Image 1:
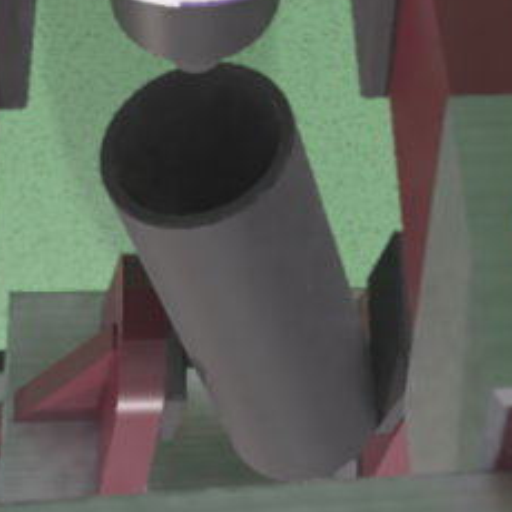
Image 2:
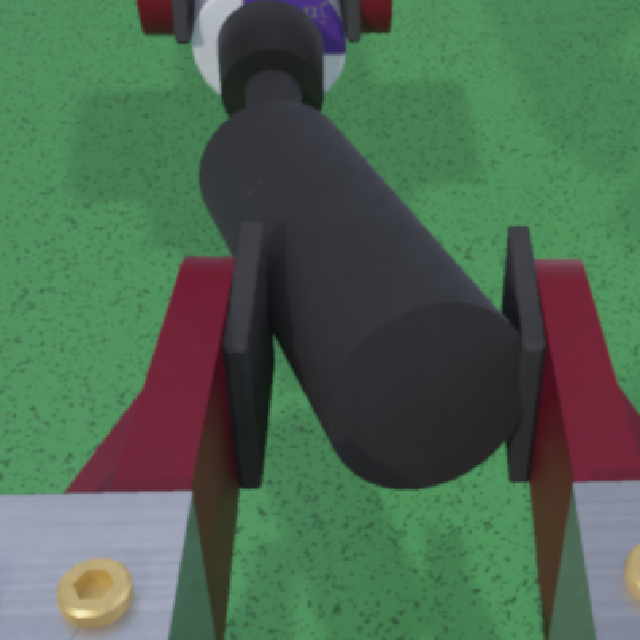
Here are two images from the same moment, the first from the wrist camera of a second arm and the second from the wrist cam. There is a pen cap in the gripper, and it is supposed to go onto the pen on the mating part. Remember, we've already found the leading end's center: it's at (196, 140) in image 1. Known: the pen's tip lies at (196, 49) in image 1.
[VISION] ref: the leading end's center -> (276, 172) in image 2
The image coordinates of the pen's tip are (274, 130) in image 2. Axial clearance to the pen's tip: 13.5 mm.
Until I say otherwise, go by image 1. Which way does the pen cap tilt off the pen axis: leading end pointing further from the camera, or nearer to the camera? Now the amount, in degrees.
further, 9.0°
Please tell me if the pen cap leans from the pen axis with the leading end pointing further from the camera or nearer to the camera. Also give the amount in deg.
further, 9.0°
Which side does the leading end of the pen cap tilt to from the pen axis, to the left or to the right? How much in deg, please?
left, 12.9°
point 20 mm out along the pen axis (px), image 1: (197, 154)
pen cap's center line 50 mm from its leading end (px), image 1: (299, 390)
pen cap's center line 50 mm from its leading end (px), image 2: (419, 380)
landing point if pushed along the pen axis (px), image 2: (273, 118)
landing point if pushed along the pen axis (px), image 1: (195, 67)
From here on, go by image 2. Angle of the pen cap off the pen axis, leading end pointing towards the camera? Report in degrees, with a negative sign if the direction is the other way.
-9.1
